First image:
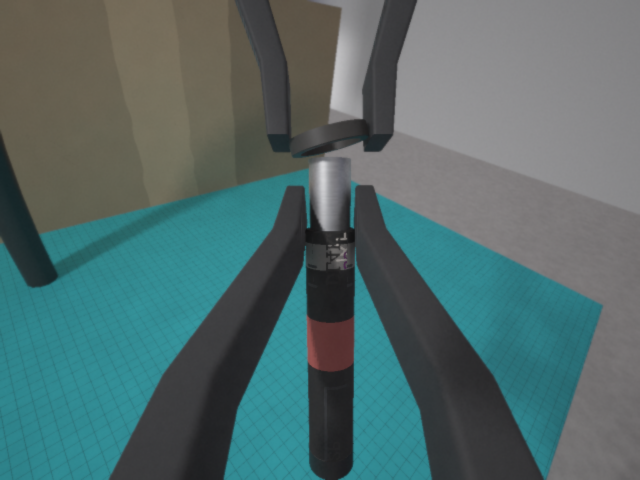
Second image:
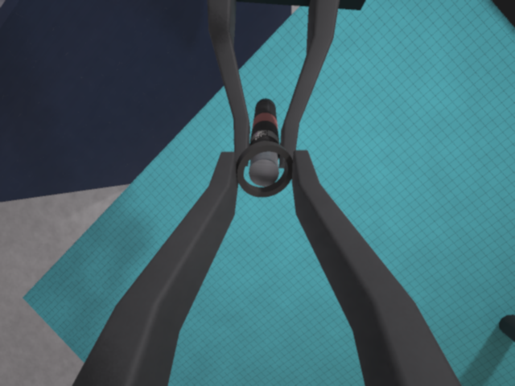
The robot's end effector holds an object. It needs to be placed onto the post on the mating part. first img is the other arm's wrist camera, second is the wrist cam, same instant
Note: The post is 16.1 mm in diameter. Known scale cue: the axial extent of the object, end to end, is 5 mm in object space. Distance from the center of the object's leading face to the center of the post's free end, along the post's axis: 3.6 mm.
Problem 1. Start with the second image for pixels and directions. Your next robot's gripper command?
Swing the object's tail end 14 deg to the left, pivoting on its leading end. Move the object 5.0 mm further from the camera. Then push it straight on.
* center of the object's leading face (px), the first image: [330, 147]
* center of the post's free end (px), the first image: [329, 159]
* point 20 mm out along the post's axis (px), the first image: [329, 103]
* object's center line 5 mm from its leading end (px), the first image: [327, 133]
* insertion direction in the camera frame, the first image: [0.01, 0.98, 0.18]
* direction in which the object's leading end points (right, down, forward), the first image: [0.25, 0.95, 0.18]
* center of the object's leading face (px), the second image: [263, 168]
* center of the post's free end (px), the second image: [263, 173]
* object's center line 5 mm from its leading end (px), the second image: [266, 172]
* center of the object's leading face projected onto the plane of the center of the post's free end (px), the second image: [263, 164]
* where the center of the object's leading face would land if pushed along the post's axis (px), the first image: [330, 157]

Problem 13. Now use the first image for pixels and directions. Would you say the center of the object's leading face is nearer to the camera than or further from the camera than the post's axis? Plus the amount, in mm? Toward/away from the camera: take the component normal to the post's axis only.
nearer, 5.0 mm

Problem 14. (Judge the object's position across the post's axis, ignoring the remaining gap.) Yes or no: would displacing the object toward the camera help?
No
